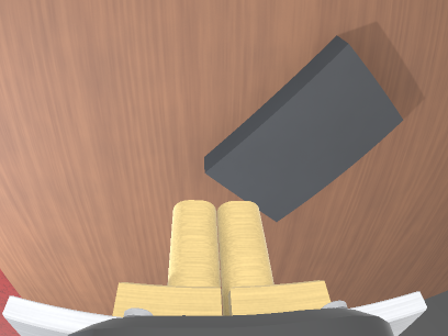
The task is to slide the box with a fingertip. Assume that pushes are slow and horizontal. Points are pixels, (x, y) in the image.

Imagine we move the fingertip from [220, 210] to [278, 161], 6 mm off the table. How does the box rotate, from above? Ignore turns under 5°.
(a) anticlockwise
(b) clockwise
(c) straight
c
